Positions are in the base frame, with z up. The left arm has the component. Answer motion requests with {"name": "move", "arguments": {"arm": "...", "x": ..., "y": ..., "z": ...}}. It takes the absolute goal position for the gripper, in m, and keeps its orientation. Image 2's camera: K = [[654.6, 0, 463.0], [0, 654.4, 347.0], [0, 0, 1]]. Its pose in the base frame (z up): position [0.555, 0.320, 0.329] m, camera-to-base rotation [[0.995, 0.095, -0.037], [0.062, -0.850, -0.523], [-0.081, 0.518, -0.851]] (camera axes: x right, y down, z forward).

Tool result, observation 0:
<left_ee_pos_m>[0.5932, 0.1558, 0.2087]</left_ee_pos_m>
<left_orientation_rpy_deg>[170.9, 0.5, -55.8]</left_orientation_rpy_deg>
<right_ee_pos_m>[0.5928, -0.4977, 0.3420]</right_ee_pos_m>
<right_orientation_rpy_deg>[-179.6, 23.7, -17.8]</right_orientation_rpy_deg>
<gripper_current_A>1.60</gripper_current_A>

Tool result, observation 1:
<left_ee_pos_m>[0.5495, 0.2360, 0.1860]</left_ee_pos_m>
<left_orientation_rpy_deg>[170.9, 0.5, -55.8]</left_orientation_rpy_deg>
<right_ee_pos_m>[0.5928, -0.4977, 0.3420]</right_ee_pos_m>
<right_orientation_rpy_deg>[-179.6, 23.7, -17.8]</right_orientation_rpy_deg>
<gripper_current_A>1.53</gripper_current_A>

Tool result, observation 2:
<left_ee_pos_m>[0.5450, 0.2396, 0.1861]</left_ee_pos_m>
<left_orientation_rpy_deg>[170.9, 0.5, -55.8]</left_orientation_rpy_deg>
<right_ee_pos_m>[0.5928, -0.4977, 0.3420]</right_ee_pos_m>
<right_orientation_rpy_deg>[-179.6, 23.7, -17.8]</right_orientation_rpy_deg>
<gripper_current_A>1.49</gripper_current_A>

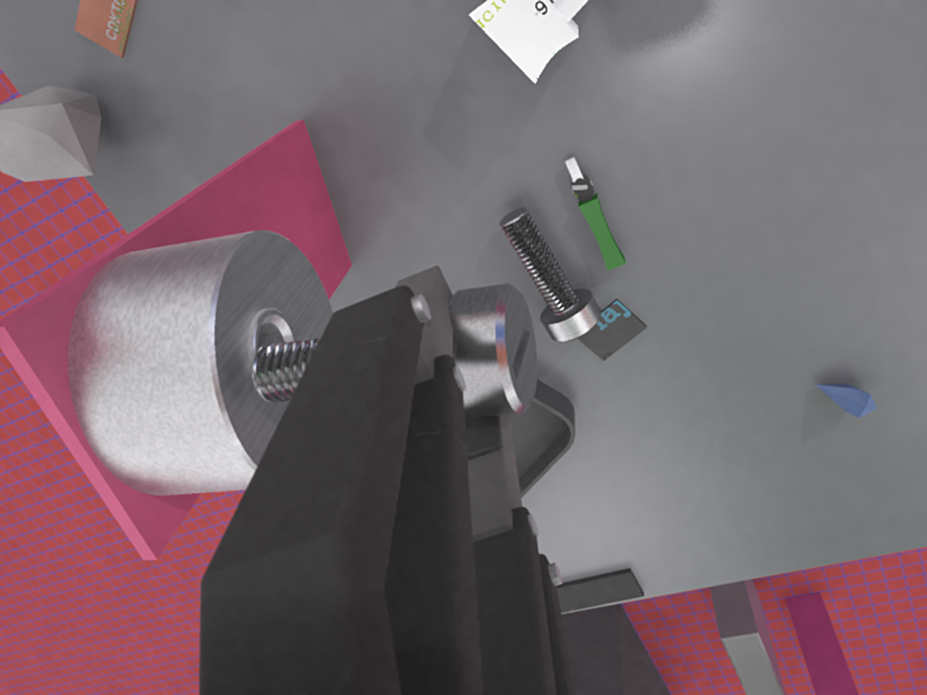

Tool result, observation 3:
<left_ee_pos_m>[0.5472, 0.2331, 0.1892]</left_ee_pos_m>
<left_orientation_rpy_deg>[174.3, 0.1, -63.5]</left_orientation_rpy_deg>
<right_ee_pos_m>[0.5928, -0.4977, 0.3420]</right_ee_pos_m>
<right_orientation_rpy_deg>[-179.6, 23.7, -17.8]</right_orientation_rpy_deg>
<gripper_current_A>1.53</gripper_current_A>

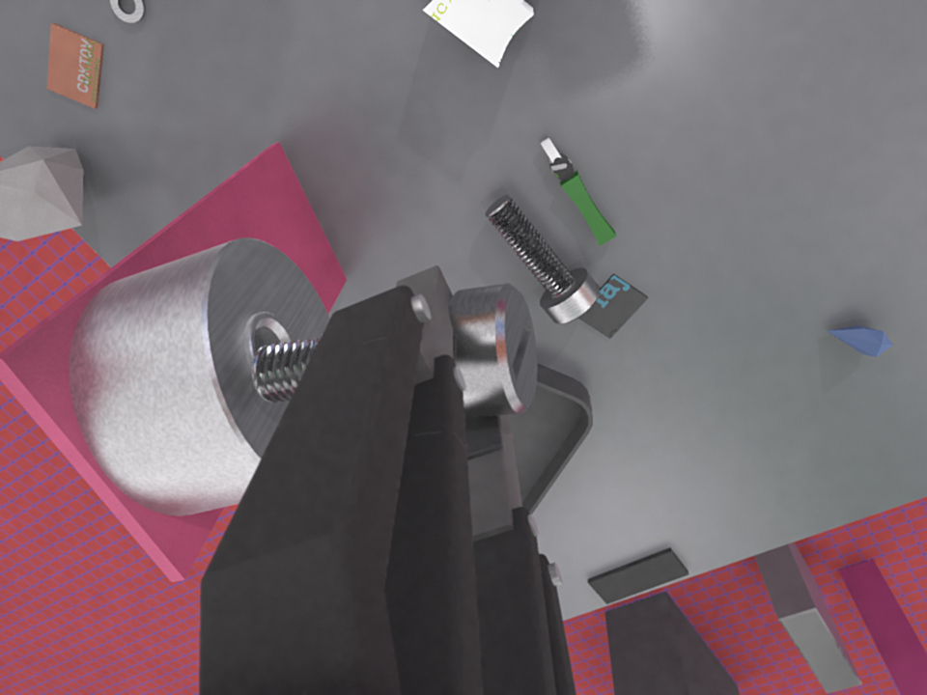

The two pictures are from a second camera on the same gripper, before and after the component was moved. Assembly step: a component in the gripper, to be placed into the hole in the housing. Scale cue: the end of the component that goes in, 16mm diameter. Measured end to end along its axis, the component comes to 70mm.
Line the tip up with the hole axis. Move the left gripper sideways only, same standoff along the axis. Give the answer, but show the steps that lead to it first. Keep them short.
Now at [0.5472, 0.2331, 0.1892]
Move by [0.0004, -0.0010, -0.0138]
x: 0.5472 + 0.0004 = 0.5476
y: 0.2331 - 0.0010 = 0.2321
z: 0.1892 - 0.0138 = 0.1754
Answer: {"name": "move", "arguments": {"arm": "left", "x": 0.5476, "y": 0.2321, "z": 0.1754}}
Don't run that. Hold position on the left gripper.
{"name": "move", "arguments": {"arm": "left", "x": 0.5472, "y": 0.2331, "z": 0.1892}}
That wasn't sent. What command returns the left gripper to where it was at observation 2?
{"name": "move", "arguments": {"arm": "left", "x": 0.5450, "y": 0.2396, "z": 0.1861}}
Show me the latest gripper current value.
1.53 A
